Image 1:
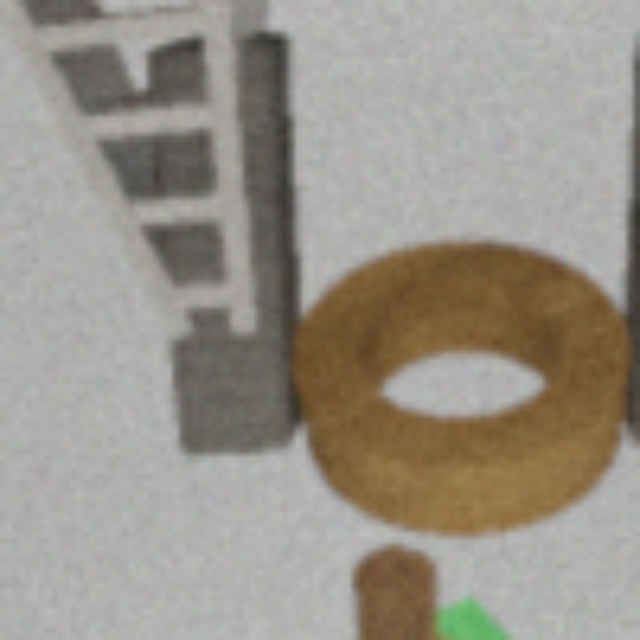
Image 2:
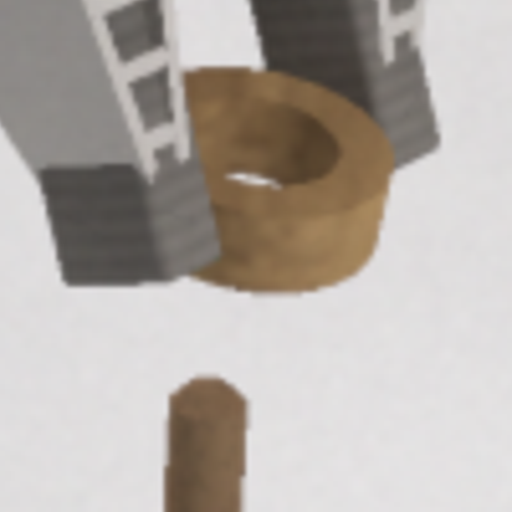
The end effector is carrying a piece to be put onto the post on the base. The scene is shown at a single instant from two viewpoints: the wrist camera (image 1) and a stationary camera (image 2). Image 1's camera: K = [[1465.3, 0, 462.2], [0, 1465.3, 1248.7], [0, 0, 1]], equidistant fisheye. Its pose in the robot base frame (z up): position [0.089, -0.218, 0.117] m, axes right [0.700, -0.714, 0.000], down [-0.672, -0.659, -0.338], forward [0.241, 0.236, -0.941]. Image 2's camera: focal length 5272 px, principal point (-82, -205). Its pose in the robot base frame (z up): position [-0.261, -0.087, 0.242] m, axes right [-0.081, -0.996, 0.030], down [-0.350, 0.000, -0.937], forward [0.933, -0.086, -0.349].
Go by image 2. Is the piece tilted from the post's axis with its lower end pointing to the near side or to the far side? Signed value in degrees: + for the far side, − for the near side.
8
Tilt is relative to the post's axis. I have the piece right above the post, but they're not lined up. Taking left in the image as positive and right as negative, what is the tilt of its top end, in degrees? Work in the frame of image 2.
-7°
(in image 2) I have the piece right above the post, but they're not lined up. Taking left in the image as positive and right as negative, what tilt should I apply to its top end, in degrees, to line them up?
7°
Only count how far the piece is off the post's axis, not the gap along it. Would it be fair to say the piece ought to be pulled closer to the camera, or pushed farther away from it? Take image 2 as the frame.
pulled
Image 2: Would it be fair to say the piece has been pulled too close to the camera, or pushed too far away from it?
pushed
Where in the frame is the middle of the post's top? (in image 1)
(394, 560)
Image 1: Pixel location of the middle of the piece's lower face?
(464, 418)
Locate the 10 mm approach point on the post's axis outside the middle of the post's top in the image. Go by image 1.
(389, 468)
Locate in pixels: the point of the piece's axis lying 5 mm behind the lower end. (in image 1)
(462, 374)
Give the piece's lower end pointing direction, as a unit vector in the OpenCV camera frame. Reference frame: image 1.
[0.03, 0.16, 0.99]
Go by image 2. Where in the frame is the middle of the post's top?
(209, 385)
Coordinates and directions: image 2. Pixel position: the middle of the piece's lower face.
(243, 218)
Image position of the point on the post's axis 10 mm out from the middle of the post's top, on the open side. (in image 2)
(215, 282)
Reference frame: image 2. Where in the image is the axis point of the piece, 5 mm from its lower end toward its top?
(253, 170)
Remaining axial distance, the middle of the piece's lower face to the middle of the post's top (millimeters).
14 mm
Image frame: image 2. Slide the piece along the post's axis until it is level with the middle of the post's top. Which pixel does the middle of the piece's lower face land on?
(235, 359)
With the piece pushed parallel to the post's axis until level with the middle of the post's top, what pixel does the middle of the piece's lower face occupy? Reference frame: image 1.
(464, 547)
